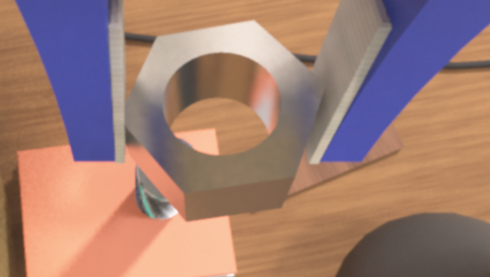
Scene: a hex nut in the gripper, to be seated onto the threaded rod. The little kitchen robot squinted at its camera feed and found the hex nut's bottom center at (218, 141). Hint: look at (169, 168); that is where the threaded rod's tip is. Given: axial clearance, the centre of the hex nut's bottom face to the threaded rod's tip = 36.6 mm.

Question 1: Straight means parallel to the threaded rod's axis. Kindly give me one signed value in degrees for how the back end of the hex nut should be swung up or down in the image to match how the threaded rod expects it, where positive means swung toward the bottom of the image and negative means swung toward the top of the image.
+12°
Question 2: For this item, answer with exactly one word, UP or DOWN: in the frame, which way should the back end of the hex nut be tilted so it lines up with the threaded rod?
DOWN
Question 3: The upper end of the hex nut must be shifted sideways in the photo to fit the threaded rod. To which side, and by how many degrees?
Right, 6°
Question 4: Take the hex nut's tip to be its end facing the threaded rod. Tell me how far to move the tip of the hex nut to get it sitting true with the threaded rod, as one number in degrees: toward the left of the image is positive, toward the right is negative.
6°
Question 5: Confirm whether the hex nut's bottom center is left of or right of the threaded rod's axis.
right
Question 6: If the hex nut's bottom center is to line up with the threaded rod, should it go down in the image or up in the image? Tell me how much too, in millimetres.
up, 2.1 mm
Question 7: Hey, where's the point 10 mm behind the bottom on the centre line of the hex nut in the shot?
(220, 113)
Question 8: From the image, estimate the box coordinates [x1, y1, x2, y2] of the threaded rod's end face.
[138, 138, 200, 199]
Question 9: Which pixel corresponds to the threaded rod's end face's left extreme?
(138, 168)
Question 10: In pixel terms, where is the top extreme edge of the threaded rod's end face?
(168, 138)
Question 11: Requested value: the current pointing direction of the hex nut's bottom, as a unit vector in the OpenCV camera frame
[0.11, 0.40, 0.91]
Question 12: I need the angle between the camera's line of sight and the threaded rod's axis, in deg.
11°
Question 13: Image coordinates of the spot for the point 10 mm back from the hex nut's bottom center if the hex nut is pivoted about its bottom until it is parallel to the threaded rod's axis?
(228, 126)
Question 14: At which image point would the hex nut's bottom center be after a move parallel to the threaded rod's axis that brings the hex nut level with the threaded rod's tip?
(194, 177)
